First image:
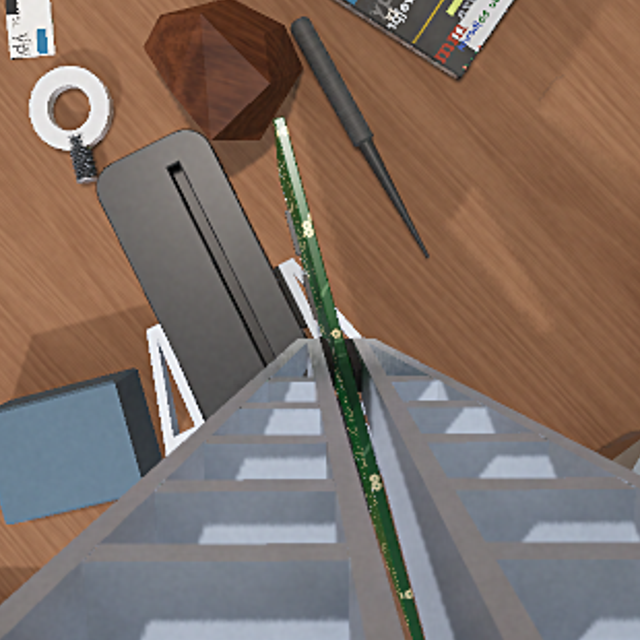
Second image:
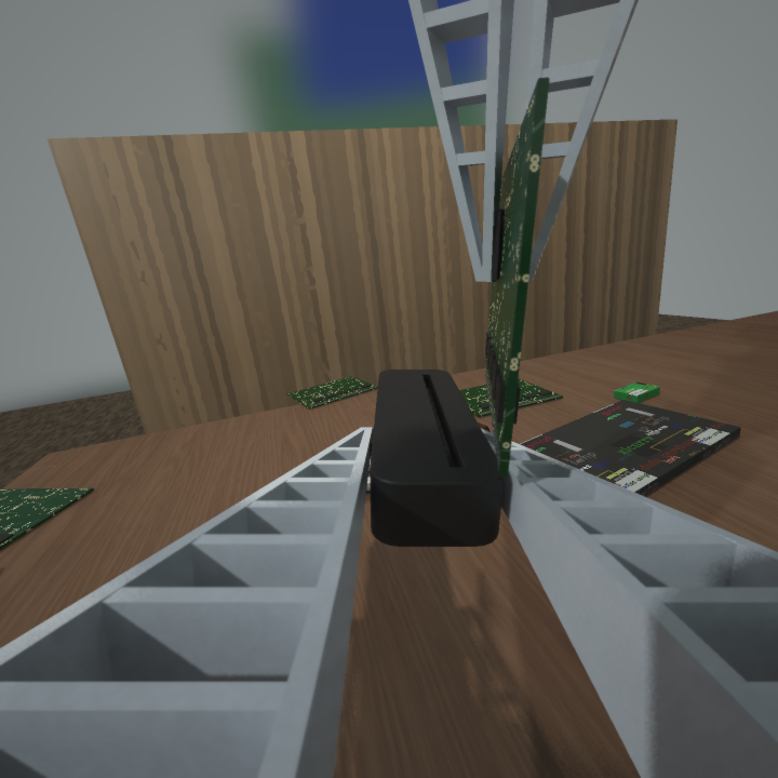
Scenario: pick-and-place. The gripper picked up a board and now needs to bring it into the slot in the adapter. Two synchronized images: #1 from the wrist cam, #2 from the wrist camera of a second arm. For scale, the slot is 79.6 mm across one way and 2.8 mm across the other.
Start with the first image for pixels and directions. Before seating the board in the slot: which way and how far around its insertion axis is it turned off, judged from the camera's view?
clockwise 11.3°

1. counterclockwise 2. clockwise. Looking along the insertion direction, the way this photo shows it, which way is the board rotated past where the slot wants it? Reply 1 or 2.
2

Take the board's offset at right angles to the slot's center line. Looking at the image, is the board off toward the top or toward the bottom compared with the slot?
It's off toward the bottom of the image.

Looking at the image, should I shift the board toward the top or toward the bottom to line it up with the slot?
Shift it toward the top of the image.

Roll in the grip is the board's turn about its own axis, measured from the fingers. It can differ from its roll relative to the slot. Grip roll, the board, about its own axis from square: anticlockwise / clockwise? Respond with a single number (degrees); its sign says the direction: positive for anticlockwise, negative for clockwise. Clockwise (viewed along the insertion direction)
14.4
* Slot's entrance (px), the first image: [246, 314]
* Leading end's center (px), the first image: [325, 338]
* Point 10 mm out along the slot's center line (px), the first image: [244, 317]
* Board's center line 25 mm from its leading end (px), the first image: [332, 349]
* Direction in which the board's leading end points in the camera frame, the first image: [0.02, 0.00, 1.00]
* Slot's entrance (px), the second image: [437, 405]
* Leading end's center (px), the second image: [492, 408]
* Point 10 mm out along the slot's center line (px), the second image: [438, 376]
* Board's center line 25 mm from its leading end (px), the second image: [499, 320]
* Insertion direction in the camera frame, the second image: [0.00, 0.95, 0.30]
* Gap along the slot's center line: 4.0 mm
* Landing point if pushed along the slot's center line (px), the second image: [491, 420]
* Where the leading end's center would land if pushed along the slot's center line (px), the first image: [324, 336]

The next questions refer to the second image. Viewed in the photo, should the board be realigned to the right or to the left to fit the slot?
Left

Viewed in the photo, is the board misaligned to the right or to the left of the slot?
Right
